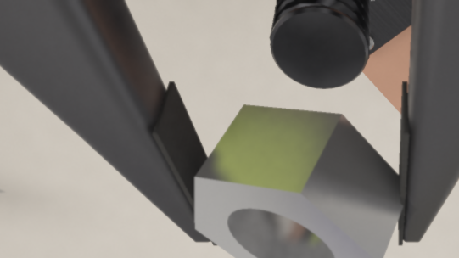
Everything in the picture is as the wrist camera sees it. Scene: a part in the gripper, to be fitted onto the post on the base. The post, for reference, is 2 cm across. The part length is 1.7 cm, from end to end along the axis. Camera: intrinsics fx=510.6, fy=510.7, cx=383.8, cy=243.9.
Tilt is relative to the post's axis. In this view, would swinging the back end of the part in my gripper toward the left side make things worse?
Yes
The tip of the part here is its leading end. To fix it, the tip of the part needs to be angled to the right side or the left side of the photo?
It needs to be angled to the left side.
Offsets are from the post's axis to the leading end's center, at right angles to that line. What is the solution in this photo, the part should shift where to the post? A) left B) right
A
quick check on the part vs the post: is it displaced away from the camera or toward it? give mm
away from the camera, 9.5 mm
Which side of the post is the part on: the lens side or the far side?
the far side
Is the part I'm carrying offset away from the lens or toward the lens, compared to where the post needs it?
It's offset away from the lens.
